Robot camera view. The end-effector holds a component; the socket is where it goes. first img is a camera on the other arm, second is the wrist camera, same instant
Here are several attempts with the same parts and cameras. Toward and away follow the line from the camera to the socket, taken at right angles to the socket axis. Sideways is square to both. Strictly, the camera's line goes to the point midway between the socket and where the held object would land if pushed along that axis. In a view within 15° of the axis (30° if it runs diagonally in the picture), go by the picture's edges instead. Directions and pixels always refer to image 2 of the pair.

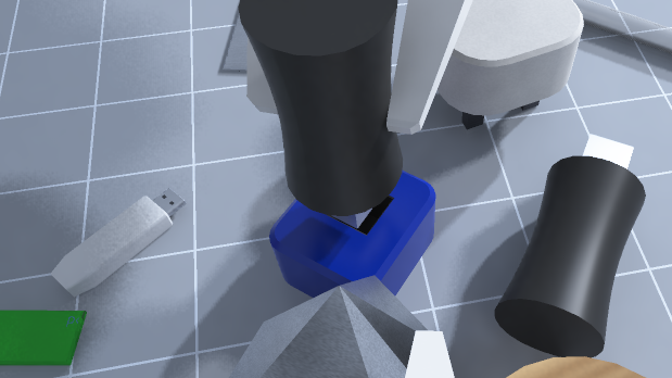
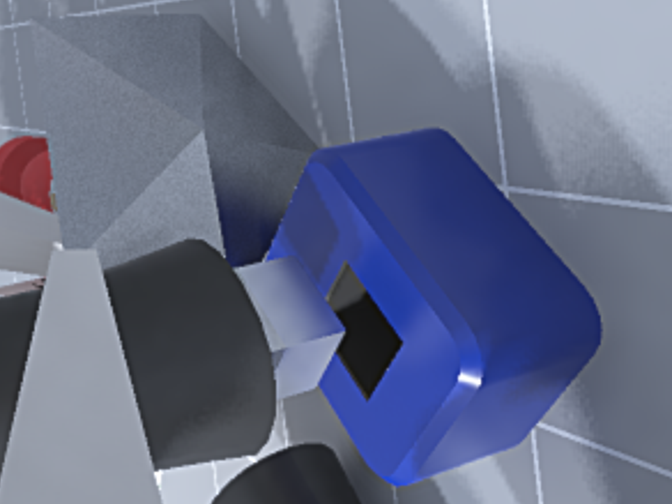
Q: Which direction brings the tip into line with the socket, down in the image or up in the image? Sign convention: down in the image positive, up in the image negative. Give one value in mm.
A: 3
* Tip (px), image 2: (307,320)

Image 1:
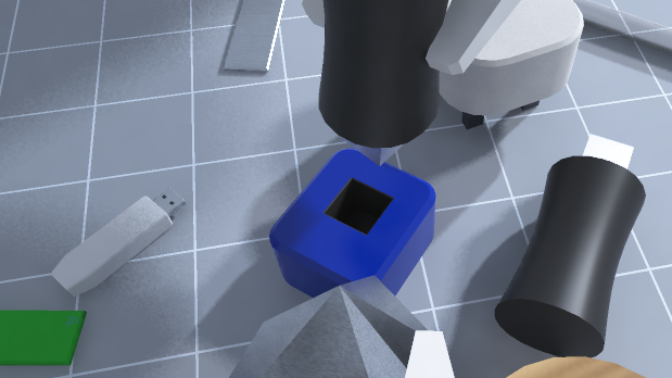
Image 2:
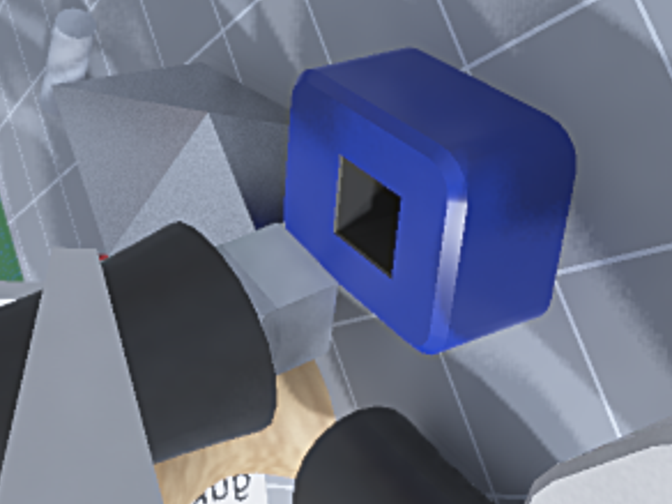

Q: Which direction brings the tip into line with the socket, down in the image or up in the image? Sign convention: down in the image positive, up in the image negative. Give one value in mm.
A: -7
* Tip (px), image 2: (305,285)

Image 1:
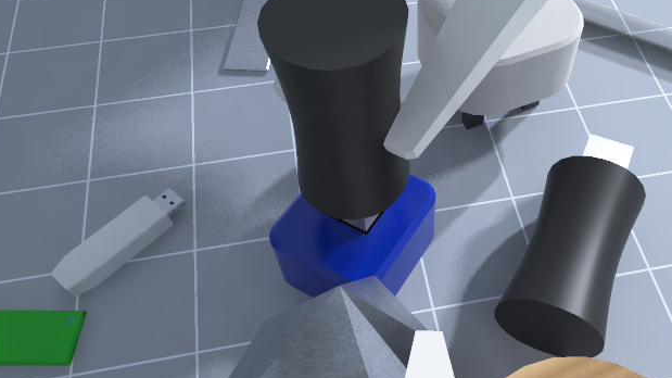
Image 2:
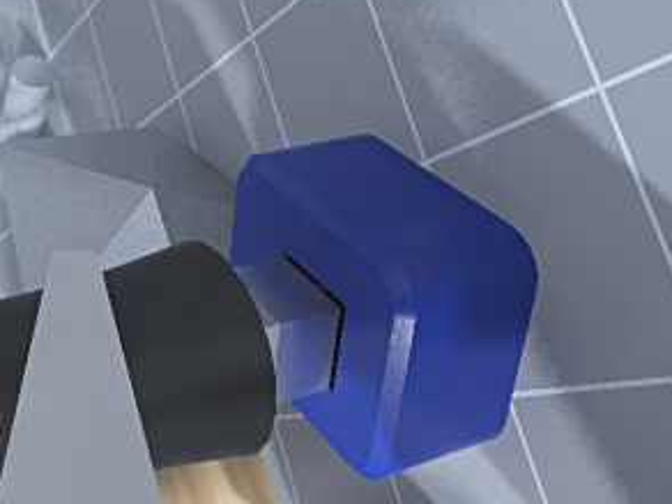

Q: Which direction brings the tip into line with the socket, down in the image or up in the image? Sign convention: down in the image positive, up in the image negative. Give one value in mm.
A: 0
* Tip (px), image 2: (307,320)

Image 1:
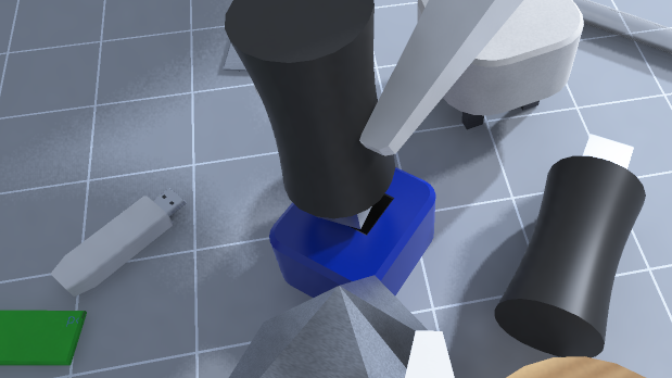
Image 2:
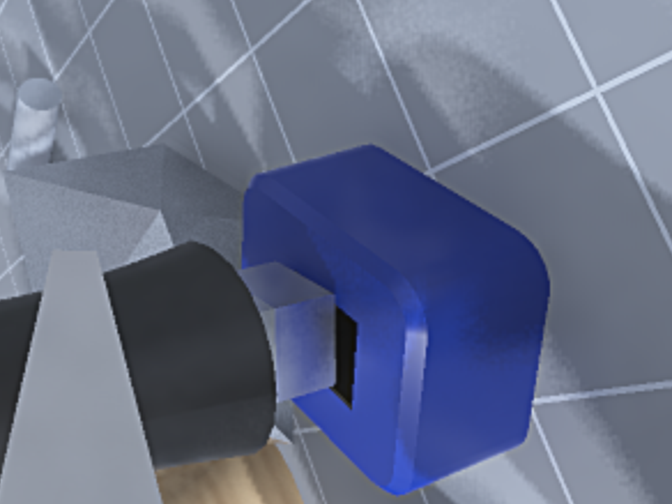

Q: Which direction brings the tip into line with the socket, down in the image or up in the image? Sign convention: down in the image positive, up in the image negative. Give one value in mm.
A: 3
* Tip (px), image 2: (307,320)

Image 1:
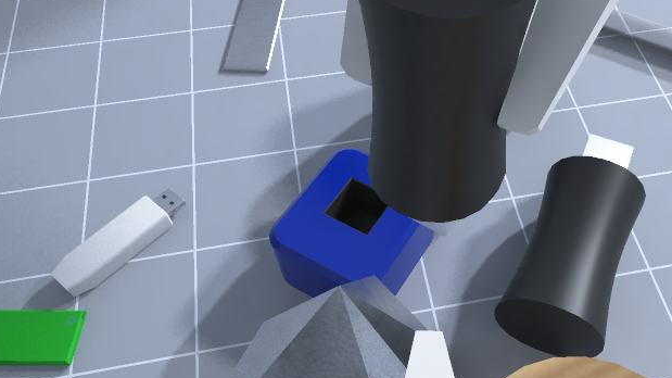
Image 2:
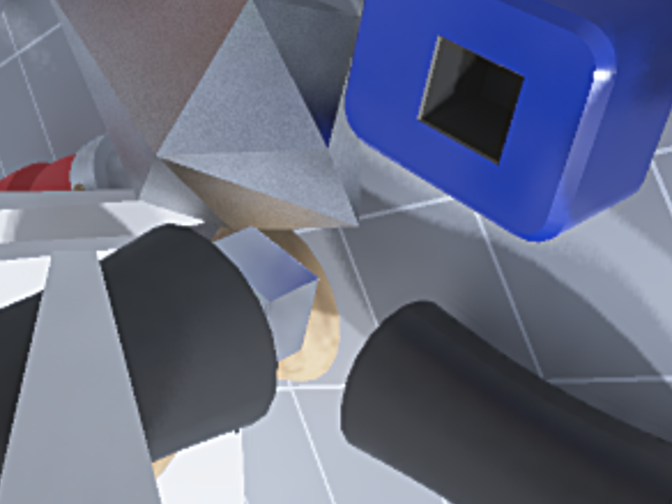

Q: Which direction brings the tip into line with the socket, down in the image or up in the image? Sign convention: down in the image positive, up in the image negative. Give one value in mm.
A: -13
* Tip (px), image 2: (279,286)
